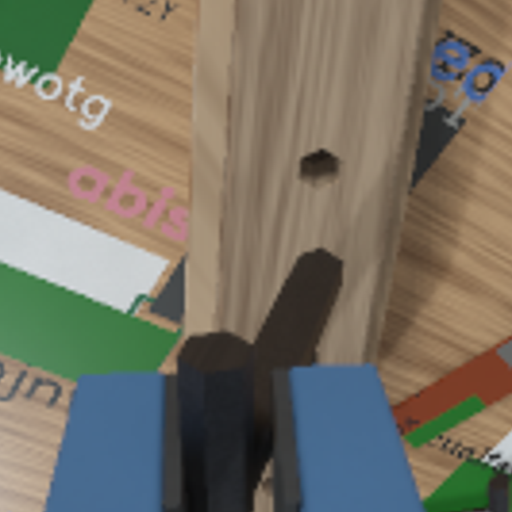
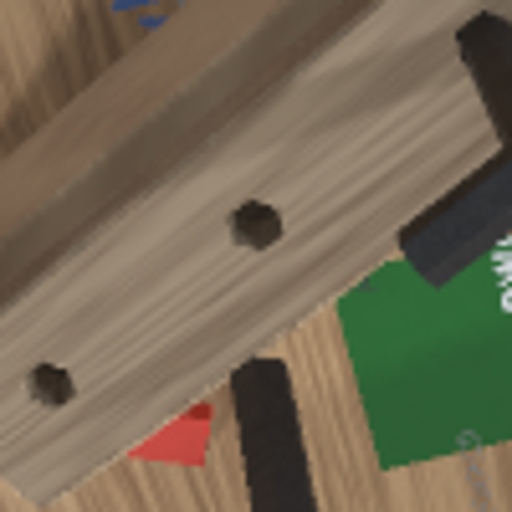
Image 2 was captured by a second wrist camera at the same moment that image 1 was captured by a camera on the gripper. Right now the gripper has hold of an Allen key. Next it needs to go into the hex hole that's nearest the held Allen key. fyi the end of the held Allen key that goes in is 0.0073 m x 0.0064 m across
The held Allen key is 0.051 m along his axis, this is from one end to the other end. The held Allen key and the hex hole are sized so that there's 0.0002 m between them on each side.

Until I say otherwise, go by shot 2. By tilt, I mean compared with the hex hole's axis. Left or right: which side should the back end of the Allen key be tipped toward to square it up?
Left

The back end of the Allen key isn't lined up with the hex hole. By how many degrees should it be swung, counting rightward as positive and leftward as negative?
-8.2°

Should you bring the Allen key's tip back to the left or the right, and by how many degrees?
The right, 8.2°

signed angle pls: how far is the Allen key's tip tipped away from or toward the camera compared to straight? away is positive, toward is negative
-17.6°

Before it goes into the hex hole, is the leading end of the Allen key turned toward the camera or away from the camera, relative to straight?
toward

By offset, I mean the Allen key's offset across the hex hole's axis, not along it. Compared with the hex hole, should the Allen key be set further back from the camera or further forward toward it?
Further forward

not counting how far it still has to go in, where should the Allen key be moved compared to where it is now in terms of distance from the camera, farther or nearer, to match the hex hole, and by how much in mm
nearer, 3.7 mm

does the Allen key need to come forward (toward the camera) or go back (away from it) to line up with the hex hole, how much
forward, 3.7 mm
